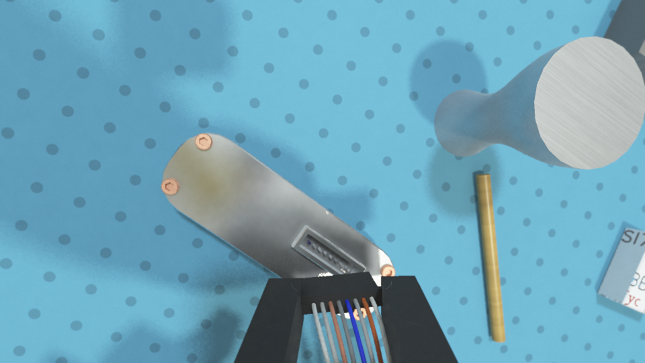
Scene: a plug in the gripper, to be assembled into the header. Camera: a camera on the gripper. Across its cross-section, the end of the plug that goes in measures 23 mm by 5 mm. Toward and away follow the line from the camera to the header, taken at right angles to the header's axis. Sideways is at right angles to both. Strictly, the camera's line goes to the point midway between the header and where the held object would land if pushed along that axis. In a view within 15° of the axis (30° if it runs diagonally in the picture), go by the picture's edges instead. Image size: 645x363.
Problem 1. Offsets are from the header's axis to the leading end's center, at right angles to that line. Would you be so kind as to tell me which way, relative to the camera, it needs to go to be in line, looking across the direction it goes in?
Toward the camera
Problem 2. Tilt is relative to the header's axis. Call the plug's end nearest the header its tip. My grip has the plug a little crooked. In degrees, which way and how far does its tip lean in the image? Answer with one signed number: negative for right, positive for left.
-5°
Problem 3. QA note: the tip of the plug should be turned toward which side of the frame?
Left
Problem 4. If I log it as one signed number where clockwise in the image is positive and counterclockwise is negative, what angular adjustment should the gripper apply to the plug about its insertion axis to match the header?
40°
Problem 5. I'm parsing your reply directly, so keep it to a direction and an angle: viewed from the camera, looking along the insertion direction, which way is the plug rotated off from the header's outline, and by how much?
counterclockwise 40°
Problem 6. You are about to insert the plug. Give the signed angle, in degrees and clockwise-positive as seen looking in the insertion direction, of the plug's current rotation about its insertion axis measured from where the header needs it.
-40°
